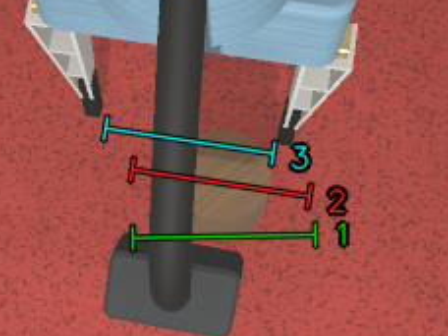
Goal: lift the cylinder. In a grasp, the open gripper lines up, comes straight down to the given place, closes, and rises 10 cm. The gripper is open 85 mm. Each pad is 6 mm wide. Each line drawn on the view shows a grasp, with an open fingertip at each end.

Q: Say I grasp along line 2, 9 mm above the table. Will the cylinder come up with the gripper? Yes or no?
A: Yes
